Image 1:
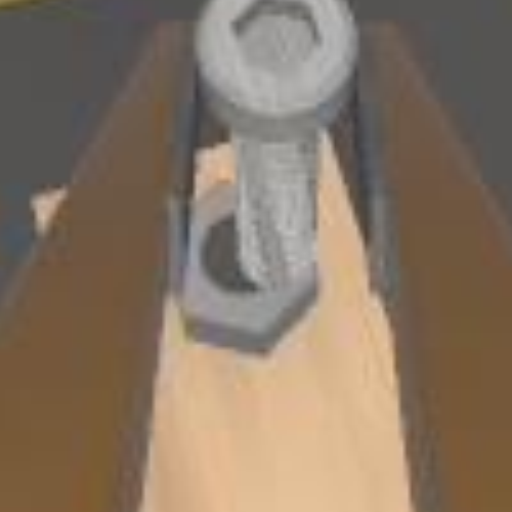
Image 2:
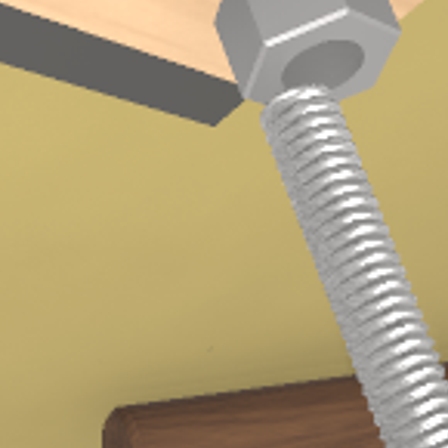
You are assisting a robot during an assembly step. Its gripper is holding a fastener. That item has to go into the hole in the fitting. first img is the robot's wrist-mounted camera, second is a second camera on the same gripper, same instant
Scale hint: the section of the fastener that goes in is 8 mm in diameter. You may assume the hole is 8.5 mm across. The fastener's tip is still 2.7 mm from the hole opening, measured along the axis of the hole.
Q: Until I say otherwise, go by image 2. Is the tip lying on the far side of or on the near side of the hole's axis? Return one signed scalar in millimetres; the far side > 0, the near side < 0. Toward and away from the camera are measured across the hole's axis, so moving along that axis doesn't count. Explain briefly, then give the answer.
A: Image 2: tip at (297, 106), hole at (323, 68)
Image 1: tip at (276, 251), hole at (241, 252)
Let g be the gap along the axis, d the offset away from image 2's camera, and s the offset to the right in image 2
s ≈ -3.7 mm
In image 2 it looks 2.4 mm out along the axis: 0.86 g + 0.52 d + 0.01 s = 2.4
In image 1 it looks -0.1 mm out along the axis: 0.31 g + 0.9 d + 0.3 s = -0.1
Solving: g = 2.7 mm, d = 0.2 mm
So: +0.2
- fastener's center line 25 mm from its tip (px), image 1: (276, 160)
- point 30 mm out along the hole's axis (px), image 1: (235, 143)
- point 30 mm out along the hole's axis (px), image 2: (431, 341)
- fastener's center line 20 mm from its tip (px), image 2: (367, 287)
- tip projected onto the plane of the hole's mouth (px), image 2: (288, 83)
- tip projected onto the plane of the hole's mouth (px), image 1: (276, 260)
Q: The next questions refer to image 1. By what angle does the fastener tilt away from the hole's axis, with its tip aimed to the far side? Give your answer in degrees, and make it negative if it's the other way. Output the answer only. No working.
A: 0
